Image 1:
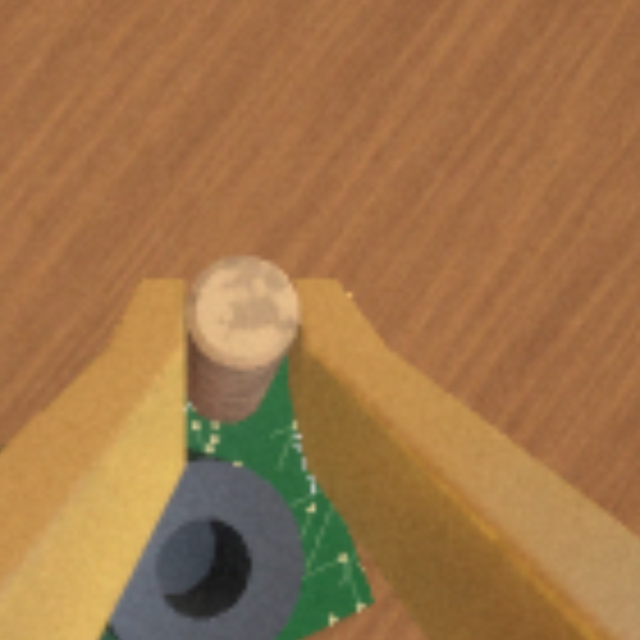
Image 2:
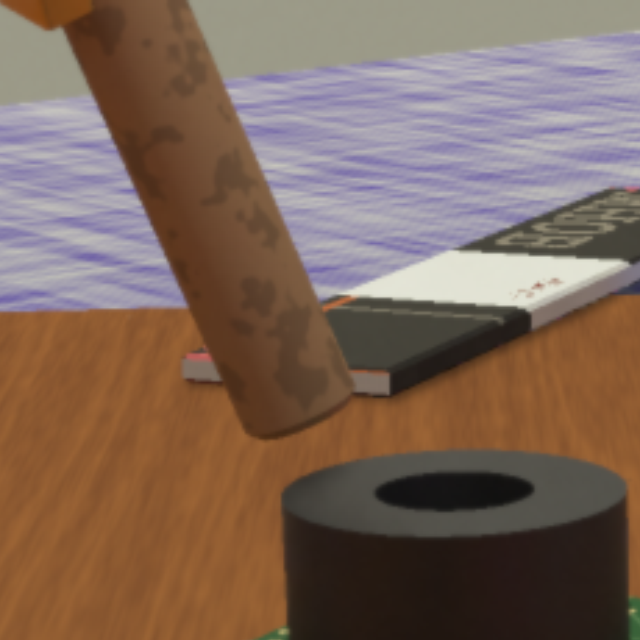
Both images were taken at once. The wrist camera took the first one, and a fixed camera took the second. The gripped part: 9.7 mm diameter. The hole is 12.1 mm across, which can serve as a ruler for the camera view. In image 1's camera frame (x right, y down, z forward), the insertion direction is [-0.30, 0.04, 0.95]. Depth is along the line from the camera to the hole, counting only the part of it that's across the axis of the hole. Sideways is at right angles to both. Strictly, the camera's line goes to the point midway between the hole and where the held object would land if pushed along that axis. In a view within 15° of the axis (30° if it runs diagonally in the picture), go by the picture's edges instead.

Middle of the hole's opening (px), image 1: [204, 568]
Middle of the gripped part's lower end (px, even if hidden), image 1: [224, 384]
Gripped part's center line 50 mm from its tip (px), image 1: [242, 311]
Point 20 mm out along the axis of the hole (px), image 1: [263, 605]
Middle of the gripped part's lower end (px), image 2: [304, 417]
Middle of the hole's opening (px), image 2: [454, 490]
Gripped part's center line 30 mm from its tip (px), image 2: [150, 70]
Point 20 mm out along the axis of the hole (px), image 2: [445, 225]
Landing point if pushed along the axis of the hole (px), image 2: [305, 436]
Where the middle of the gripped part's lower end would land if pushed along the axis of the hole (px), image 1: [220, 383]
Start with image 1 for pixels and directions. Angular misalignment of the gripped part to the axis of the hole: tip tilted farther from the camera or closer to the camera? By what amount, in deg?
Farther, 20 degrees
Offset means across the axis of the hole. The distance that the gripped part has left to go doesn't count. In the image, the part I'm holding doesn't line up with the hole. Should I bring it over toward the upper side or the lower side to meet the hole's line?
lower
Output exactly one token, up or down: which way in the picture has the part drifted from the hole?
up
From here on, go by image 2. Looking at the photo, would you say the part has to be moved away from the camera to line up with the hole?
No
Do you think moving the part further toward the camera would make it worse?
No
